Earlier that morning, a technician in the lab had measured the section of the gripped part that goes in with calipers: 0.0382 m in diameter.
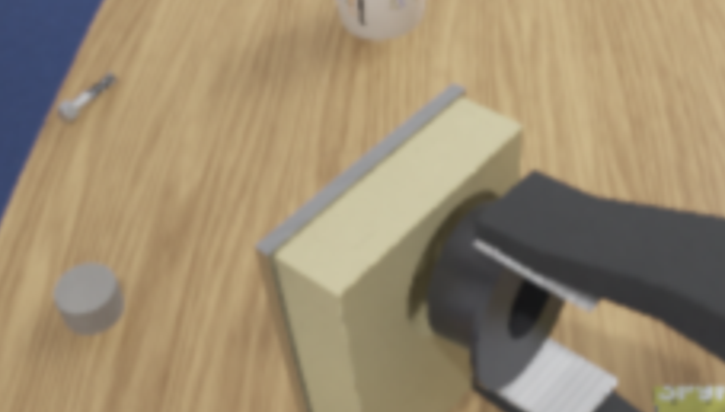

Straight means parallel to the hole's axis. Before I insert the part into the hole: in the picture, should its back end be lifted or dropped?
Dropped
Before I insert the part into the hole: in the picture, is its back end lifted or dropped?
Lifted
